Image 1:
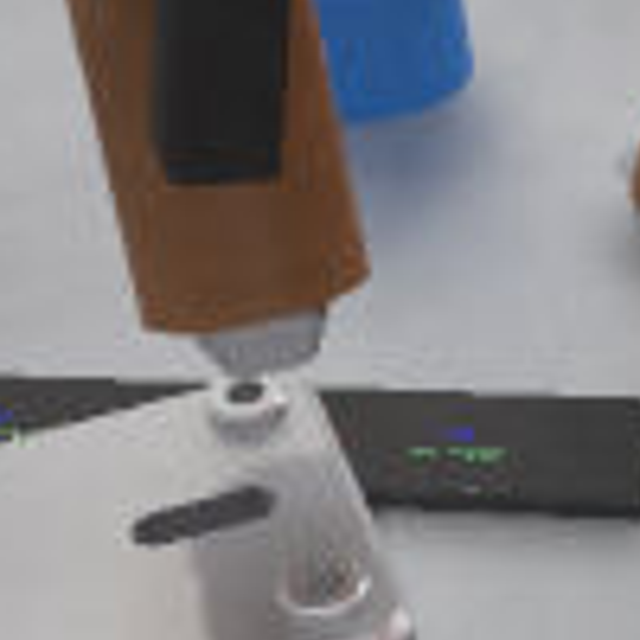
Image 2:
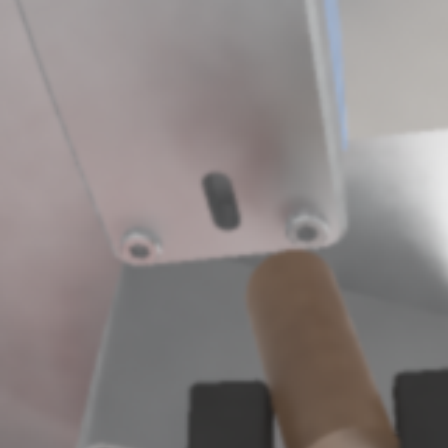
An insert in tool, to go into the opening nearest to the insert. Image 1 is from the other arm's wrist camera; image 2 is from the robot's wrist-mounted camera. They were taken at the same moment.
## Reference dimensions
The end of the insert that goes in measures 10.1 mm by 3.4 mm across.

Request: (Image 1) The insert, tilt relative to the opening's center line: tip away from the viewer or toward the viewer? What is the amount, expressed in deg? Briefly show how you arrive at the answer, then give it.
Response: If it were straight, the insert would be seen about 56° from end-on
It's seen about 69° from end-on
Its back end leans 69 - 56 = 13° away from the viewer, so its tip points toward the viewer
Answer: 13° toward

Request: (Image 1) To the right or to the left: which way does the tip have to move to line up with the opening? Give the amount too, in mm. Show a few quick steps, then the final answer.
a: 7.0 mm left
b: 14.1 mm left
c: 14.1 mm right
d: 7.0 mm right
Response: Tip at [271, 367], opening at [203, 516]
Gap along the axis ≈ 5.9 mm
Pushed straight in, it lands at [284, 433]
Its miss has a component of 96.5 px to the right
Scale that way ≈ 13.87 px/mm
Offset = 96.5 / 13.87 = 7.0 mm
Answer: a

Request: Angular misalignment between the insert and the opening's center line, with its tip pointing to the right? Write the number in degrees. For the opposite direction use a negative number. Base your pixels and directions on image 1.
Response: 1

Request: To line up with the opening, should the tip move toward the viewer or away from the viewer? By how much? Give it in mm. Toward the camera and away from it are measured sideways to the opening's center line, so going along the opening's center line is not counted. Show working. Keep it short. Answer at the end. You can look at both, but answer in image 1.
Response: Image 1: tip at [271, 367], opening at [203, 516]
Image 2: tip at [282, 267], opening at [221, 202]
Let g be the gap along the axis, d the offset away from image 1's camera, and s the offset to the right in image 1
s ≈ 7.0 mm
In image 1 it looks 9.4 mm out along the axis: 0.8 g + 0.59 d - 0.01 s = 9.4
In image 2 it looks 9.3 mm across the axis (right is positive): 0.98 d + 0.21 s = 9.3
Solving: g = 5.9 mm, d = 8.0 mm
Answer: 8.0 mm toward
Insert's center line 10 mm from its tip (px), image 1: [243, 239]
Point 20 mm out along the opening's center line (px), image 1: [152, 283]
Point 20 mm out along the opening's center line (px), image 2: [208, 313]
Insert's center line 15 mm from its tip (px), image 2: [308, 348]
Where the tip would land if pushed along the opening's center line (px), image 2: [283, 237]
